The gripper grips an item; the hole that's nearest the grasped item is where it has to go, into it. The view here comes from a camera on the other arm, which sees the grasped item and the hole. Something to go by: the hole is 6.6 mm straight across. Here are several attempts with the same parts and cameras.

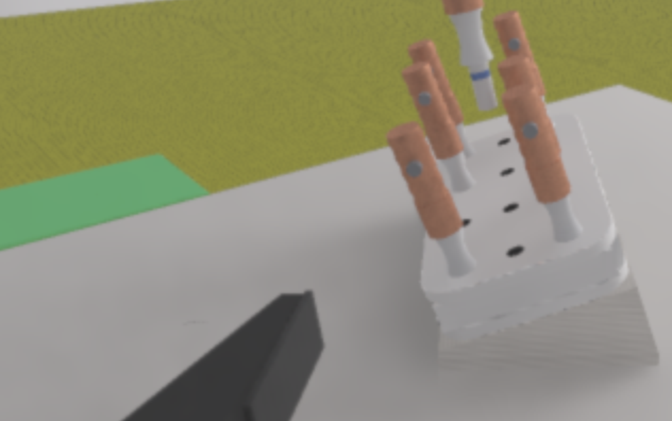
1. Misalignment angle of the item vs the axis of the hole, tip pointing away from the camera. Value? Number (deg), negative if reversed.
-3

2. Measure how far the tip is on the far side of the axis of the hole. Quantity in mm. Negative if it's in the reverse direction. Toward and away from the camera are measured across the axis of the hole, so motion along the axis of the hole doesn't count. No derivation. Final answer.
4.5

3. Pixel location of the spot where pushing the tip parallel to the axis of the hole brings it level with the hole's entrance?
(536, 236)

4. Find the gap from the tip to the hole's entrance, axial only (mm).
51.0 mm

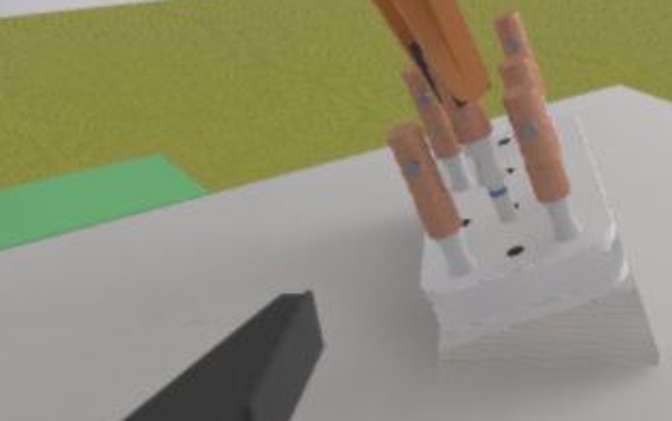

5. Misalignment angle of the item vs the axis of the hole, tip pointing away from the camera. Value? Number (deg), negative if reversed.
-2

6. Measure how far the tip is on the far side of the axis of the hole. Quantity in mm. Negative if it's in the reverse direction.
0.9

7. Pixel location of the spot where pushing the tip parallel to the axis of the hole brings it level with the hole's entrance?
(520, 247)

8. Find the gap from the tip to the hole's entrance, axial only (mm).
12.1 mm

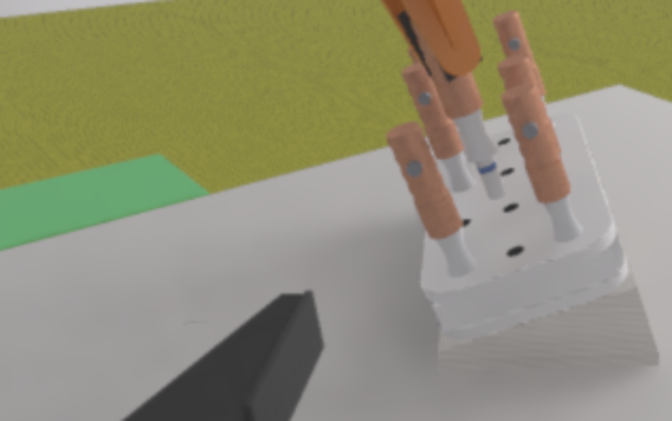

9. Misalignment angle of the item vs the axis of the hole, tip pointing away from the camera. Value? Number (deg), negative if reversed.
1

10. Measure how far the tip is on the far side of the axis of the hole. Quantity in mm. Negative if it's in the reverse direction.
-0.5

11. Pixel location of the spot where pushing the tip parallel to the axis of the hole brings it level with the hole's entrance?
(519, 250)

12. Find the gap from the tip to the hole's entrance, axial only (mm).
22.6 mm

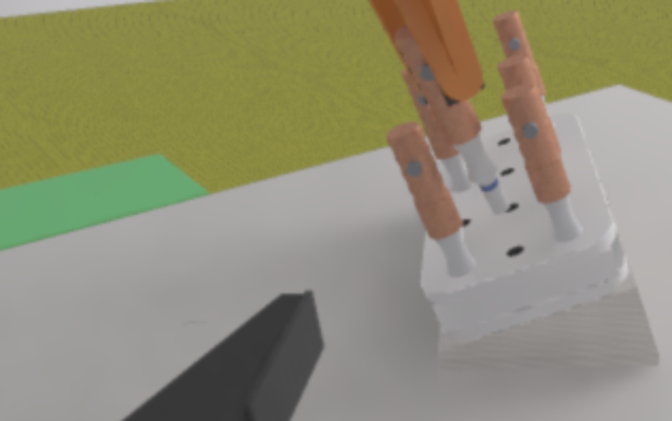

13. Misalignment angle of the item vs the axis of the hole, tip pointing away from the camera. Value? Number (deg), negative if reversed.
9

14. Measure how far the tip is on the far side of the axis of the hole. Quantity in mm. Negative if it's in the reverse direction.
1.5

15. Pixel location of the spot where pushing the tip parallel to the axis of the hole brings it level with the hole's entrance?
(516, 248)

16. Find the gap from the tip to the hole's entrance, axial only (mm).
16.7 mm

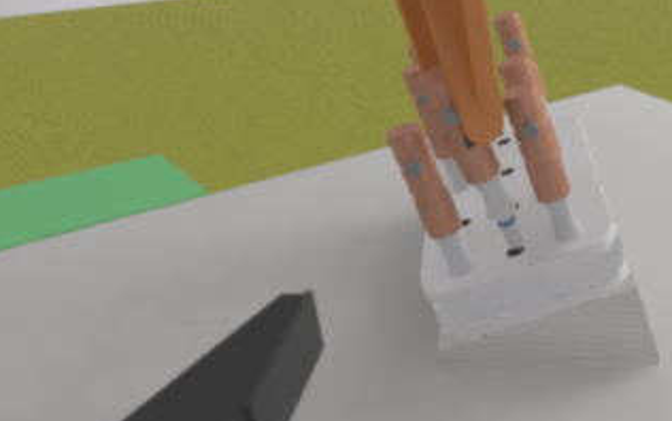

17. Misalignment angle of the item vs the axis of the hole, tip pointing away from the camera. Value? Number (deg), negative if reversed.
10

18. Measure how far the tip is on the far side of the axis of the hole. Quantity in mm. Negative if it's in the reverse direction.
1.8

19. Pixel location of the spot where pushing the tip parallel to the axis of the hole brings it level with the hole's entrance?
(519, 247)

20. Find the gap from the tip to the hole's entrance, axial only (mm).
1.8 mm
